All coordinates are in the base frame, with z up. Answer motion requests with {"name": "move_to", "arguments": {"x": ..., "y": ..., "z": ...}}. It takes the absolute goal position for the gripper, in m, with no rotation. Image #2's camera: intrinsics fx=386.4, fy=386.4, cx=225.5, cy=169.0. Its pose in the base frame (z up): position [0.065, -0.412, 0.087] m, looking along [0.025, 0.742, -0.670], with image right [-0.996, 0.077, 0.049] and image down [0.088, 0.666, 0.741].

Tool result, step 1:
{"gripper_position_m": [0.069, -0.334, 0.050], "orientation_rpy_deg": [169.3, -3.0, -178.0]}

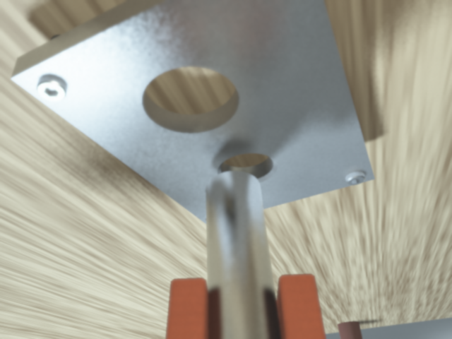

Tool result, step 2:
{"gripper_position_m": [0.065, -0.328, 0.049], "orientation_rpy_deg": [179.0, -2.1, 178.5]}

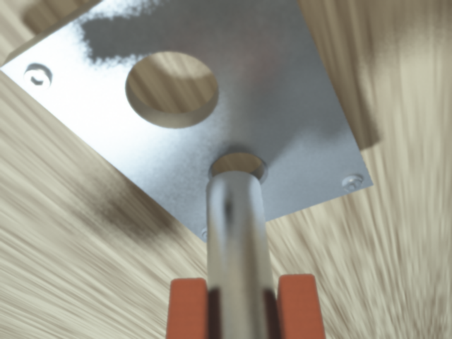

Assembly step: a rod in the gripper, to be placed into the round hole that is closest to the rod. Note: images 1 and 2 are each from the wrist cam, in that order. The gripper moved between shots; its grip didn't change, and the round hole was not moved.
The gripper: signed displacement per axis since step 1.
[-0.004, 0.006, -0.001]

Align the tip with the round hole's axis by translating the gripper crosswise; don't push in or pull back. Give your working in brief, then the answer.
Now at [0.065, -0.328, 0.049]
Move by [-0.002, 0.000, 0.000]
x: 0.065 - 0.002 = 0.063
y: -0.328 + 0.000 = -0.328
z: 0.049 + 0.000 = 0.049
Final answer: {"name": "move_to", "arguments": {"x": 0.063, "y": -0.328, "z": 0.049}}
